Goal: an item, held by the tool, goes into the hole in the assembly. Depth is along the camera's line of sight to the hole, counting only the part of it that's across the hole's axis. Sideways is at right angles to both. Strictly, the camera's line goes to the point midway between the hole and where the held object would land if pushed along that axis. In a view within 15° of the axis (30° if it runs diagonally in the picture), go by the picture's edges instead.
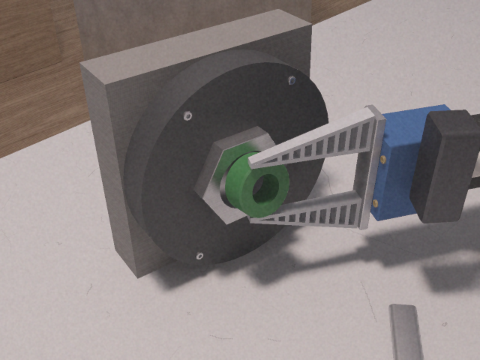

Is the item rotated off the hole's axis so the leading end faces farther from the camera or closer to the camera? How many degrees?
8 deg farther
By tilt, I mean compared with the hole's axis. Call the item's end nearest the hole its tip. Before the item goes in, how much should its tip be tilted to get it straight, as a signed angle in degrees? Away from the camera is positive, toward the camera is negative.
-8°
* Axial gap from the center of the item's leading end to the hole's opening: 0.4 cm
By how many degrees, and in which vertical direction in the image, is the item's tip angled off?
7° down
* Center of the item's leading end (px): (250, 181)
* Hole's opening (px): (247, 180)
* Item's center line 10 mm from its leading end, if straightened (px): (259, 188)
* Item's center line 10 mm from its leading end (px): (259, 186)
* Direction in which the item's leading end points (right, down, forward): [-0.55, -0.31, 0.77]
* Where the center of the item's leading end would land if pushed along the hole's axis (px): (247, 178)
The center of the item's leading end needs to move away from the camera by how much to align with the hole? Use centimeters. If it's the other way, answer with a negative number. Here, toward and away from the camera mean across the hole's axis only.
+0.1
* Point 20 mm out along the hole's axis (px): (266, 195)
